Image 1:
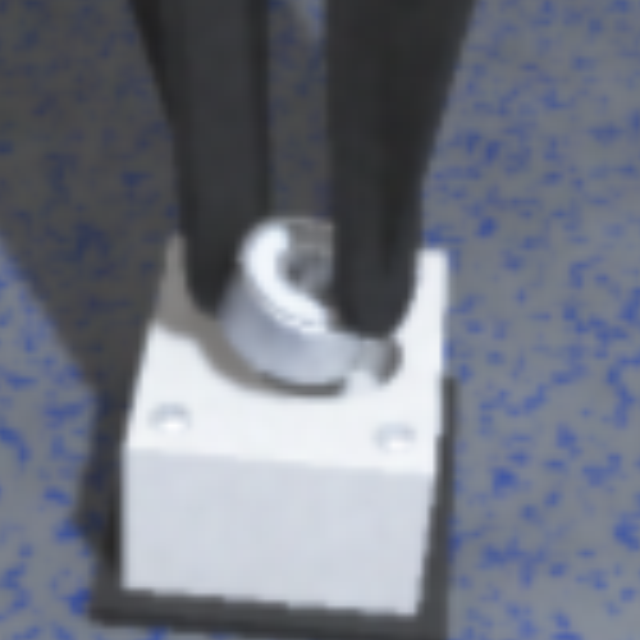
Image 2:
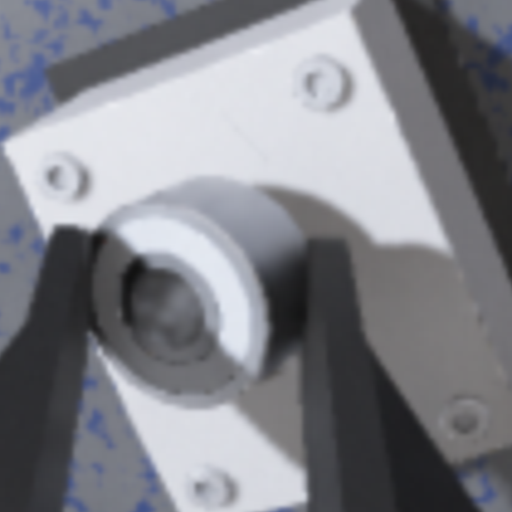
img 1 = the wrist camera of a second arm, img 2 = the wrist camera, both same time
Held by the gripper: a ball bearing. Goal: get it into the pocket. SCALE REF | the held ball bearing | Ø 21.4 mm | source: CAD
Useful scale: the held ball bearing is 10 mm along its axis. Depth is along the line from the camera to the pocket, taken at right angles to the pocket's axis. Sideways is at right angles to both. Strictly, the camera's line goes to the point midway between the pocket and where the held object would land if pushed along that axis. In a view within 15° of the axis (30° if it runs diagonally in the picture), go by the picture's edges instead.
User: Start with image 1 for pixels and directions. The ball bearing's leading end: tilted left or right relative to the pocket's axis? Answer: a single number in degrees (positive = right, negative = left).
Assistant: -15

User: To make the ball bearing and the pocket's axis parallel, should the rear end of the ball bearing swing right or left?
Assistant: Left

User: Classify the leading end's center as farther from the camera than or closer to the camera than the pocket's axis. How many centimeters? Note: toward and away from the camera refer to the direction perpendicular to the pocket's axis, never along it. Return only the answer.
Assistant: 0.4 cm closer

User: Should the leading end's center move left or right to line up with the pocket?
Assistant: Right

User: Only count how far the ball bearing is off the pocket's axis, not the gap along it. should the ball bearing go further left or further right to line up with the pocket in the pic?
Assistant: further right

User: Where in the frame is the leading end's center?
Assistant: (292, 324)

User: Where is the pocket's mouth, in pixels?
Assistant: (325, 352)

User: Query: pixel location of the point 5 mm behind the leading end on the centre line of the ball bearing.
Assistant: (304, 299)

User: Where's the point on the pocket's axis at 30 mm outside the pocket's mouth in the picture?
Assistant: (340, 165)

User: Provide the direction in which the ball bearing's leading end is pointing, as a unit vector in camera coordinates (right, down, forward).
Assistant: [-0.26, 0.53, 0.80]

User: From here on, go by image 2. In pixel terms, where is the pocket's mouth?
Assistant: (218, 298)

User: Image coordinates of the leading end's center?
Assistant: (223, 276)

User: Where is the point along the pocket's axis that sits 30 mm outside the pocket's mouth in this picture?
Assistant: (128, 431)

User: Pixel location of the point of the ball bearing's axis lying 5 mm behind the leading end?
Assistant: (196, 292)

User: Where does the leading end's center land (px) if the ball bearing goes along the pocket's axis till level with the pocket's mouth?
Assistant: (241, 249)

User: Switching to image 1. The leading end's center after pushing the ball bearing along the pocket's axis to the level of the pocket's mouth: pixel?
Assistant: (290, 369)

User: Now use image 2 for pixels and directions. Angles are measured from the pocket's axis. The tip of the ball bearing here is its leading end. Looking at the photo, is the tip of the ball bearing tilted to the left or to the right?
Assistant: To the right.

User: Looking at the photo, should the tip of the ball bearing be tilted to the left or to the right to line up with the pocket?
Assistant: To the left.
